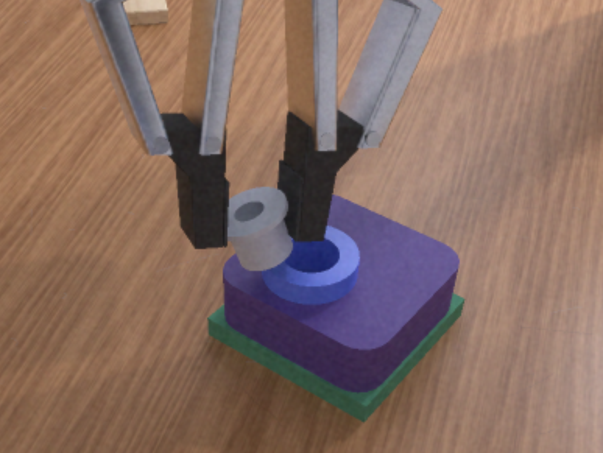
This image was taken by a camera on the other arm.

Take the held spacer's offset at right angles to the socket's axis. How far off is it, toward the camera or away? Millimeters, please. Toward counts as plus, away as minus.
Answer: +4.0 mm

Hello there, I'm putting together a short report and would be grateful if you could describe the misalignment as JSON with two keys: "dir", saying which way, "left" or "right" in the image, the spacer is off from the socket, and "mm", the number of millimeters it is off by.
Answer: {"dir": "left", "mm": 14.8}

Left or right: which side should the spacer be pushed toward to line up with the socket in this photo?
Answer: right

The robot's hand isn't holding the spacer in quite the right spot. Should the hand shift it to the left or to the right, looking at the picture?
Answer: It should shift it to the right.

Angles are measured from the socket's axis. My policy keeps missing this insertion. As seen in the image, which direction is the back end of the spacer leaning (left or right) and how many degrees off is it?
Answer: Left, 19 degrees

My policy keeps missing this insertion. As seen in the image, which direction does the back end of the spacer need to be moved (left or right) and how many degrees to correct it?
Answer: Right, 19 degrees

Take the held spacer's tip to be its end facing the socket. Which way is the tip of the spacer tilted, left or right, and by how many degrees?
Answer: Right, 19 degrees
